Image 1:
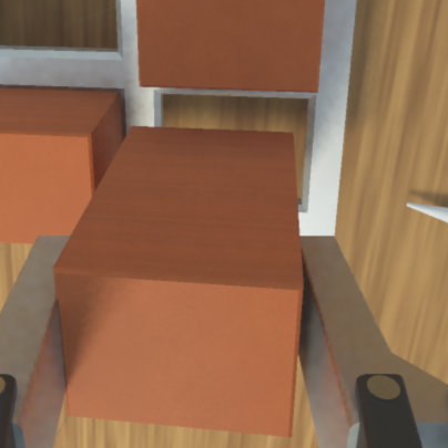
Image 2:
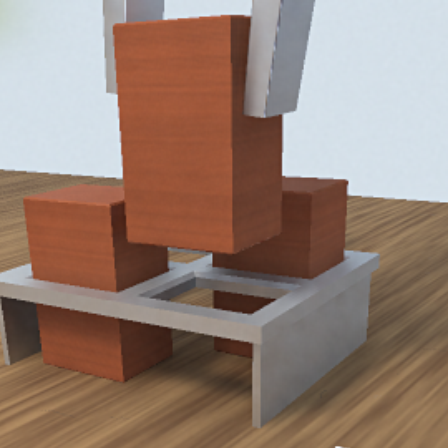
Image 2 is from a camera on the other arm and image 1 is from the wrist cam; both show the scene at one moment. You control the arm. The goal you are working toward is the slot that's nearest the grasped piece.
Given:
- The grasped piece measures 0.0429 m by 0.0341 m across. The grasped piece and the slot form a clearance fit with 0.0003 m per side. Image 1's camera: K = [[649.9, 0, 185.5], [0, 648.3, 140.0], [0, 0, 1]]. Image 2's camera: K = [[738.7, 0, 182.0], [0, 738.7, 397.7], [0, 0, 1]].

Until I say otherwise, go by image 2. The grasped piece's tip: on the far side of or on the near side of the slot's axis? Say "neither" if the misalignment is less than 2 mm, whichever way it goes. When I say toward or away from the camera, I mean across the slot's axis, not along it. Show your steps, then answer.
Image 2: tip at (204, 238), slot at (219, 290)
Image 1: tip at (211, 185), slot at (232, 152)
Let g be the gap along the axis, d the offset away from image 2's camera, and s the offset to the right in image 2
s ≈ -4.9 mm
In image 2 it looks 18.3 mm out along the axis: 0.96 g + 0.28 d = 18.3
In image 1 it looks 9.8 mm out along the axis: 0.41 g - 0.71 d - 0.57 s = 9.8
Solving: g = 18.8 mm, d = 1.0 mm
So: neither
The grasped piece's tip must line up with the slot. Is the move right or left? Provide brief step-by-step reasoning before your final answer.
Tip at (204, 238), slot at (219, 290)
Gap along the axis ≈ 18.8 mm
Pushed straight in, it lands at (206, 290)
Its miss has a component of 13.5 px left
Scale that way ≈ 2.74 px/mm
Offset = 13.5 / 2.74 = 4.9 mm
So: Right
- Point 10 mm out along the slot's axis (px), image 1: (230, 166)
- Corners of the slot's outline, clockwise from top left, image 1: (159, 95), (309, 100), (302, 207), (162, 199)
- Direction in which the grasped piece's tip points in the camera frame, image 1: [0.13, -0.38, 0.91]
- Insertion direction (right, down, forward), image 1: [0.13, -0.38, 0.91]
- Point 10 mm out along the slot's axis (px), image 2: (219, 263)
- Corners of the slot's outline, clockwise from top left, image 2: (143, 295), (195, 272), (295, 286), (248, 312)
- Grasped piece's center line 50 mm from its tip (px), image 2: (200, 86)
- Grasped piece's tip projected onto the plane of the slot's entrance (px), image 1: (216, 157)
